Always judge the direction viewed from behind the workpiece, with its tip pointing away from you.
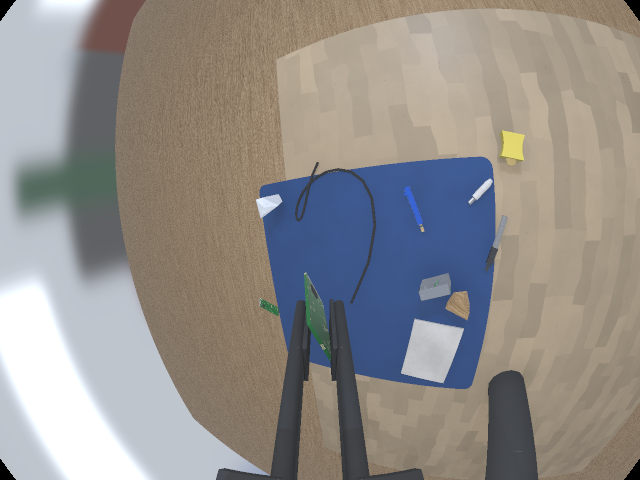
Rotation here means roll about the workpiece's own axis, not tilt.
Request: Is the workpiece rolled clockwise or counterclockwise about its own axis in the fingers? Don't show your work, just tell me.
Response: counterclockwise
